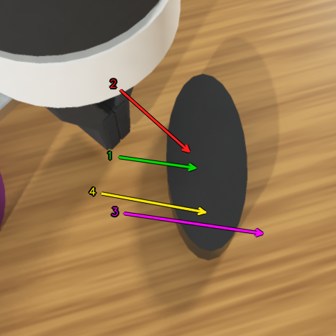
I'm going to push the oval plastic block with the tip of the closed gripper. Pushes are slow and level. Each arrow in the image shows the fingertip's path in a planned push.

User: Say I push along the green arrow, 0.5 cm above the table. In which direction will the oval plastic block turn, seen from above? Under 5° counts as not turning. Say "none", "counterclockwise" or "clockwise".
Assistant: none
